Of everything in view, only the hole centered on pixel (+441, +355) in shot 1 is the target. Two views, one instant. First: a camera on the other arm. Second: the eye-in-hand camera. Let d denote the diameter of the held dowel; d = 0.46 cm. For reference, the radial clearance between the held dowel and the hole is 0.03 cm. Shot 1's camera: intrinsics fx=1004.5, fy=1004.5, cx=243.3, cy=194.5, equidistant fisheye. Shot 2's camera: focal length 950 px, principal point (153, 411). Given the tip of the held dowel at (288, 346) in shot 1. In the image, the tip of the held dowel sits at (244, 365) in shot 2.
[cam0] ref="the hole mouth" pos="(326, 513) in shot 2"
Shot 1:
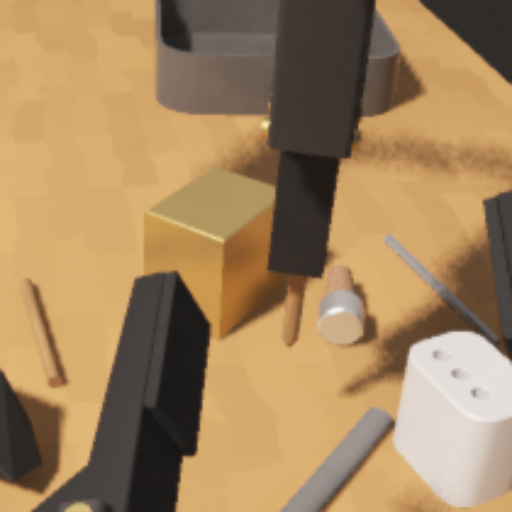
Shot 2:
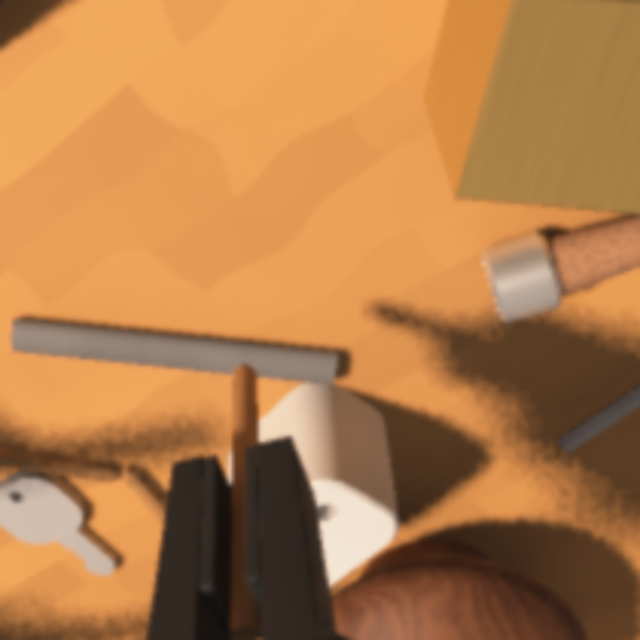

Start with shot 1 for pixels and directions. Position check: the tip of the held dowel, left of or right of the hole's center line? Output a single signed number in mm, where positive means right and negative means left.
-42.0
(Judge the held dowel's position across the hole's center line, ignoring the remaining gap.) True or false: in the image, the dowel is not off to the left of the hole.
False
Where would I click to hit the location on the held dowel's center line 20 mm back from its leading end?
(297, 285)
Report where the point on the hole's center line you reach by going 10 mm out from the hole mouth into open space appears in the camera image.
(447, 325)
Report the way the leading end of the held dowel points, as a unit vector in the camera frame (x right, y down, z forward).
[-0.08, 0.88, 0.47]
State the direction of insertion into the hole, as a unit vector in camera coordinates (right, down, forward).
[-0.05, 0.87, 0.48]
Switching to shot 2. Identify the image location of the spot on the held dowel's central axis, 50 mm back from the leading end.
(246, 585)
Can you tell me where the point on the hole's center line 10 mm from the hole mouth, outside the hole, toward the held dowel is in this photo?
(329, 549)
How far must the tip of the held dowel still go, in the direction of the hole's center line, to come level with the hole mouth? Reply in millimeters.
0.2 mm
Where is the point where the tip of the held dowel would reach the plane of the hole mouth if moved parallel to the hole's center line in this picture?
(245, 365)
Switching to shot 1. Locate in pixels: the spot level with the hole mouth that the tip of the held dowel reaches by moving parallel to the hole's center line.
(288, 346)
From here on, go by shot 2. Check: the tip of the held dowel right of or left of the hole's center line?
left
